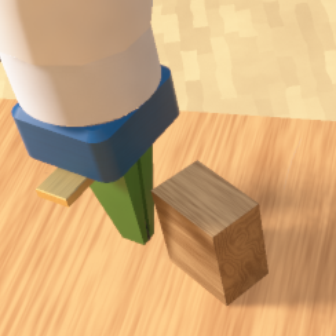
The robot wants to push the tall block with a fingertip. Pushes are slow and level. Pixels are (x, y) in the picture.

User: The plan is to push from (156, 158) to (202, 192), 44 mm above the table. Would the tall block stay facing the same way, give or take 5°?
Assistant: No.

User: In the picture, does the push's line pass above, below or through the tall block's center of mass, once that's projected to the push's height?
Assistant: Above it

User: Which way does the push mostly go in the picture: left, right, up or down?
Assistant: right
